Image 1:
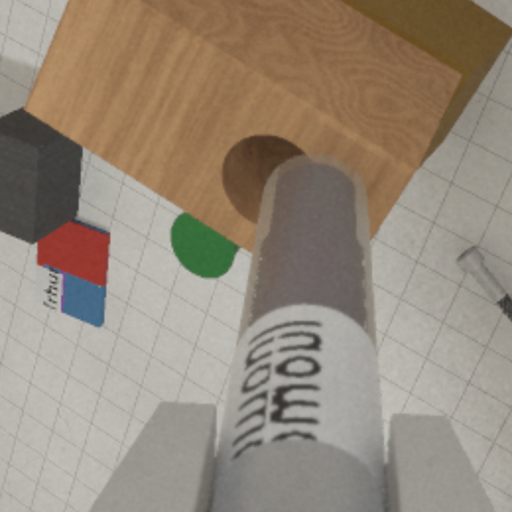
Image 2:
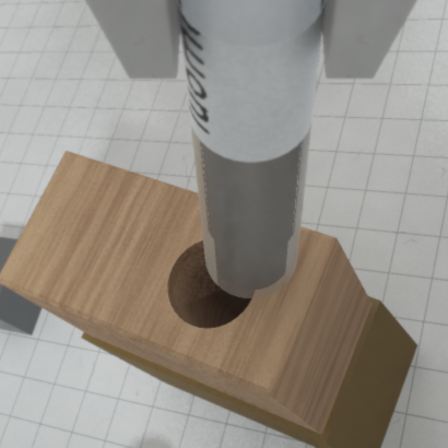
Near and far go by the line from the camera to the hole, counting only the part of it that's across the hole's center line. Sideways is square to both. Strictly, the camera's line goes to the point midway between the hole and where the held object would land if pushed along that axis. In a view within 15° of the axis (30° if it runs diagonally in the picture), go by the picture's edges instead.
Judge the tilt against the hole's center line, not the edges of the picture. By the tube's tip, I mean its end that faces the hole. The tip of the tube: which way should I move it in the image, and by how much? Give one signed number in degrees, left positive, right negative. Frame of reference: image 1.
-11°
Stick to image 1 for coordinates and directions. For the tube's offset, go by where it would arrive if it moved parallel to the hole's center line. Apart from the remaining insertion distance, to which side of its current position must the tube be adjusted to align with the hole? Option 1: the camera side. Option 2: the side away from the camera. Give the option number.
2
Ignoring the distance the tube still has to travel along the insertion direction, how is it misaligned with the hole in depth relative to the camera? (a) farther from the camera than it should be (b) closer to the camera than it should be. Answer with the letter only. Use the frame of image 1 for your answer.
b
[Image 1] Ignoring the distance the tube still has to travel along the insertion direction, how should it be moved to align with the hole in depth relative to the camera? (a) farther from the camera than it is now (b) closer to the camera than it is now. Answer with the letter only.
a
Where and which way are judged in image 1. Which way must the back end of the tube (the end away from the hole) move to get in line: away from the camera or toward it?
Away from the camera
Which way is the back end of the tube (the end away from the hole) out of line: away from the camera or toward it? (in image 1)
Toward it
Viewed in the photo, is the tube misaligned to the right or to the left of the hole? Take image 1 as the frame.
Right
